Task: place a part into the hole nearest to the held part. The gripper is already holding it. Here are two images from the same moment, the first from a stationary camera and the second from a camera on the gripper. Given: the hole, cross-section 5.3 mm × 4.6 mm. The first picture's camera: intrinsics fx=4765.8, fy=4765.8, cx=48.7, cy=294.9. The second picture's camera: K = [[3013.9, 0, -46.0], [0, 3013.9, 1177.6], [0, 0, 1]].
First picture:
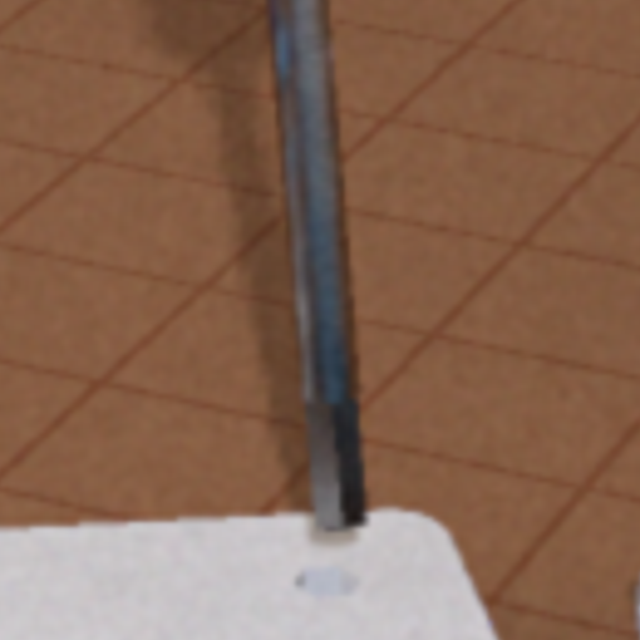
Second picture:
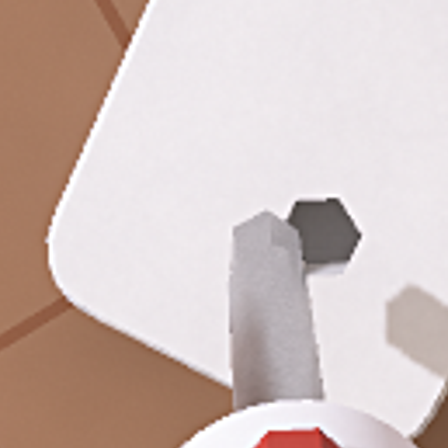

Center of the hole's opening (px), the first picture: (327, 581)
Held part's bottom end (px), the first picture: (341, 523)
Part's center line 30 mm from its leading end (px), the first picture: (308, 127)
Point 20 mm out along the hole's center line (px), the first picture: (338, 337)
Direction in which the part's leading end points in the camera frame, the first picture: [0.10, 0.95, 0.29]
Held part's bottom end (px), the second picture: (263, 247)
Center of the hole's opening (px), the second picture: (318, 237)
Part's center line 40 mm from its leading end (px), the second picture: (281, 428)
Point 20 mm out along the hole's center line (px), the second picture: (267, 320)
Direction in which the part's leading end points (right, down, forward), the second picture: [0.07, -0.48, 0.87]
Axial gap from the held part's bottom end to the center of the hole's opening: 6.1 mm
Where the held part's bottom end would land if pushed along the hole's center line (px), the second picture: (279, 224)
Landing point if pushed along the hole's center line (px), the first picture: (338, 597)

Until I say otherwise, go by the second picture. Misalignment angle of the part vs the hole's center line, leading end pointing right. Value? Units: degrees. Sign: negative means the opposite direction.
-10

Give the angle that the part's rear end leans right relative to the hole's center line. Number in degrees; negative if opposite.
10

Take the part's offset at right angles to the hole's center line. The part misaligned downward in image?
No

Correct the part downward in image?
Yes

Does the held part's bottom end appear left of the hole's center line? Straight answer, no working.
Yes

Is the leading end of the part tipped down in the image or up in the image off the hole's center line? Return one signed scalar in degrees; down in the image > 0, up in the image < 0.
1

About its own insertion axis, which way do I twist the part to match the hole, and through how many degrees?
Clockwise, through 22 degrees.

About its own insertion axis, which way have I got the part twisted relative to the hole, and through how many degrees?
Counterclockwise, through 22 degrees.

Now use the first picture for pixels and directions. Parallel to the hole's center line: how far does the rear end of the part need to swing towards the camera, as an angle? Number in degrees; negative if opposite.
8

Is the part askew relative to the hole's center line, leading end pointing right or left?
Right

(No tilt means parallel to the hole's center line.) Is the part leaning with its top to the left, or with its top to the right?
Top to the left
